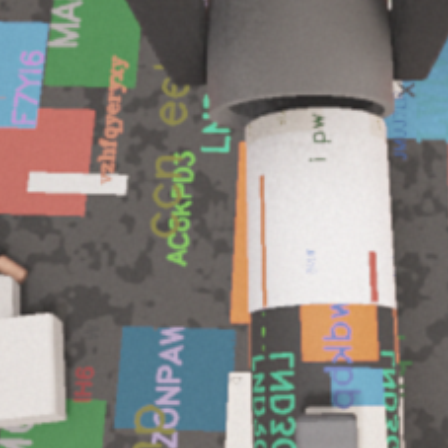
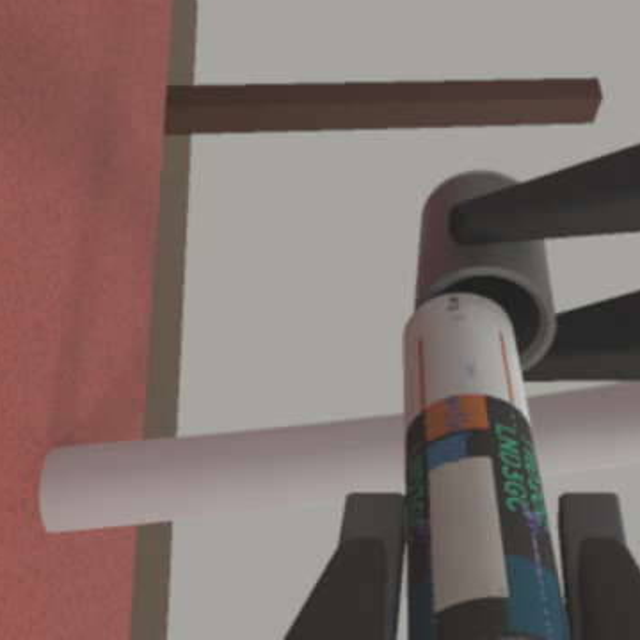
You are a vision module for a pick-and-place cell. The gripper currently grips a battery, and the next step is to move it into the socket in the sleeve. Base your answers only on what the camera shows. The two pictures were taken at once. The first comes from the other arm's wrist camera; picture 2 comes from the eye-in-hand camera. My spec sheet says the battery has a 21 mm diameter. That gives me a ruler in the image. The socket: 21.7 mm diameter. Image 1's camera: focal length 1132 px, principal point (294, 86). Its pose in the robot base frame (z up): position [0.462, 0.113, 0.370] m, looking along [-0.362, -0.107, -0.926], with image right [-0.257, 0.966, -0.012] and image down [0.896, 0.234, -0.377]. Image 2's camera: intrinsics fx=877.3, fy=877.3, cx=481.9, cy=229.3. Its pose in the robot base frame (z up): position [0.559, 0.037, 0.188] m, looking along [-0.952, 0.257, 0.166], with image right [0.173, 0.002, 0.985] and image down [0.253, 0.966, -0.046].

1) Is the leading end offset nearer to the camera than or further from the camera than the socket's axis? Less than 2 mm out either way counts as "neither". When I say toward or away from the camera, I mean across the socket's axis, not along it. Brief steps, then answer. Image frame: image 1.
Image 1: leading end at (315, 125), socket at (301, 114)
Image 2: leading end at (457, 336), socket at (484, 326)
Let g be the gap along the axis, d the offset away from image 1's camera, and s the offset to the right in image 1
s ≈ 2.0 mm
In image 1 it looks 1.8 mm out along the axis: 0.98 g + 0.21 d = 1.8
In image 2 it looks -5.1 mm across the axis (right is positive): -1.0 d - 0.06 s = -5.1
Solving: g = 0.8 mm, d = 5.0 mm
Final answer: Further
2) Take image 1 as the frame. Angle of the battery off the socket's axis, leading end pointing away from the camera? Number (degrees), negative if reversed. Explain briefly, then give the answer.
If it were straight, the battery would be seen about 78° from end-on
It's seen about 74° from end-on
Its tail end leans 78 - 74 = 4° nearer to the camera, so its leading end points further from the camera
Final answer: +4
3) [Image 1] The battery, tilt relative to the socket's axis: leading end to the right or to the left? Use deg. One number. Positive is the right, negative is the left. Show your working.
Leading end at (315, 125)
30 mm back along its center line: (322, 328)
If it were straight, that would be at (323, 329)
The difference has a component of 0.5 px to the left
At about 6.97 px/mm, that's 0.5 / 6.97 = 0.1 mm
Its tail end leans asin(0.1 / 30) = 0° that way
Final answer: 0
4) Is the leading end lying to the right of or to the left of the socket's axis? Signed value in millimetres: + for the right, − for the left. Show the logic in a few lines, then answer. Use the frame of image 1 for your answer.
Leading end at (315, 125), socket at (301, 114)
Gap along the axis ≈ 0.8 mm
Pushed straight in, it lands at (315, 120)
Its miss has a component of 13.4 px to the right
Scale that way ≈ 6.72 px/mm
Offset = 13.4 / 6.72 = 2.0 mm
Final answer: +2.0
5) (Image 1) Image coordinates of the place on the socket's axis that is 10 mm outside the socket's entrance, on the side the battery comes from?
(303, 181)
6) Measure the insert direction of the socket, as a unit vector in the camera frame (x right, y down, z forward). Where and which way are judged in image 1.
[-0.03, -0.97, 0.24]
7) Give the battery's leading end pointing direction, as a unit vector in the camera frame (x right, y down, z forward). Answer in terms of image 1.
[-0.03, -0.95, 0.30]
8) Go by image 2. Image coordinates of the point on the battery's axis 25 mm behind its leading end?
(467, 430)
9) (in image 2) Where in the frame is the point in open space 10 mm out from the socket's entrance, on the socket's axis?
(485, 360)
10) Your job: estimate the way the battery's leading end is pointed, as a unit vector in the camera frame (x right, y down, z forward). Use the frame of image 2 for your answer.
[-0.09, -0.52, 0.85]
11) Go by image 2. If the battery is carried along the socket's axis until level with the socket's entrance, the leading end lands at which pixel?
(457, 334)
